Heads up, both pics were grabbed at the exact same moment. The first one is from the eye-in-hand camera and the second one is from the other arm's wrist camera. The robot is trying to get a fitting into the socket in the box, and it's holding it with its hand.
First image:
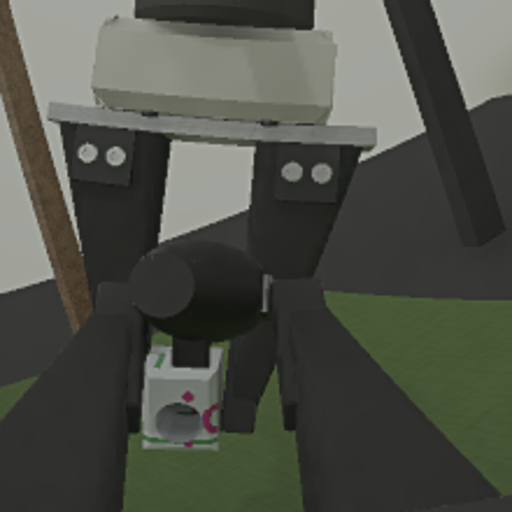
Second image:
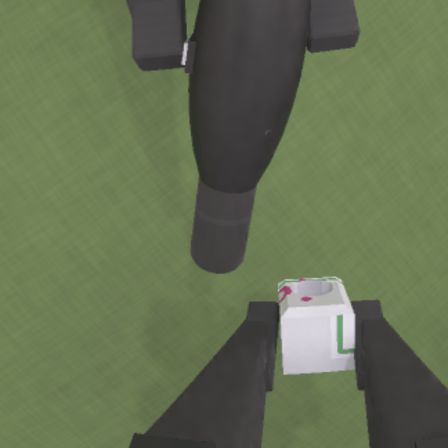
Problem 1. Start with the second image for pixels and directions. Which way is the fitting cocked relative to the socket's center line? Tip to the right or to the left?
Left
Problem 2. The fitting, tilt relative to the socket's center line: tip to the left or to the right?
Left
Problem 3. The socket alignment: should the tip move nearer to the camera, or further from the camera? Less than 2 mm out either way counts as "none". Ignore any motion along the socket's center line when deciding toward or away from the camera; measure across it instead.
Further
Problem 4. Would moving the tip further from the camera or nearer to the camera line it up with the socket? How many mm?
47.6 mm further
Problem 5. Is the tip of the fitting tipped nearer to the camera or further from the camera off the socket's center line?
Further
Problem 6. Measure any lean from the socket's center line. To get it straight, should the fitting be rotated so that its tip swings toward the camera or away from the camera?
Toward the camera
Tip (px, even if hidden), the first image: (263, 298)
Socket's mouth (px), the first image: (178, 423)
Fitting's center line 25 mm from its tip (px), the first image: (238, 295)
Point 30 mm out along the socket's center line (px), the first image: (163, 468)
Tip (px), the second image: (216, 259)
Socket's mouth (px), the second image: (312, 287)
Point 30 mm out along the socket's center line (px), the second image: (309, 197)
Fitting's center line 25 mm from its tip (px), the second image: (230, 161)
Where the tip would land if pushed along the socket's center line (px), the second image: (224, 367)
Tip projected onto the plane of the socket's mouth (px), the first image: (267, 269)
